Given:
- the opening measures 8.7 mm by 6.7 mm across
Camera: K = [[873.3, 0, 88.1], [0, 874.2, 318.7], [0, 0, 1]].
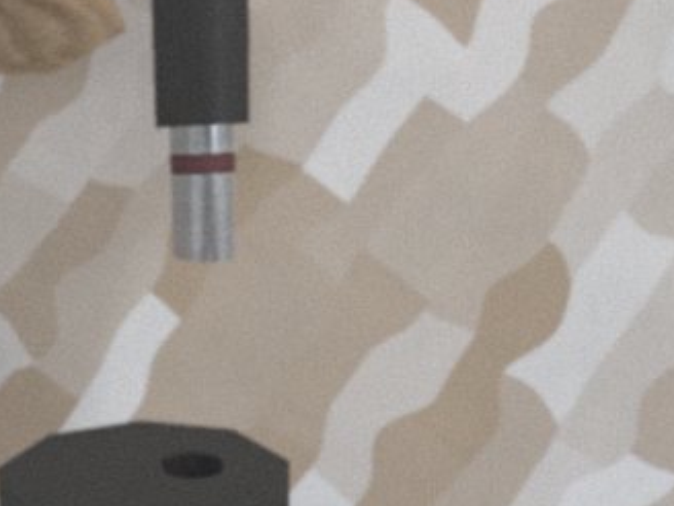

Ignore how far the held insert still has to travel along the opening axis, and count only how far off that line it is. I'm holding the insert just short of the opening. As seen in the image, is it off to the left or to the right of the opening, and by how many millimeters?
To the right, 1.9 mm
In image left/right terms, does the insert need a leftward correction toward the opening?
Yes
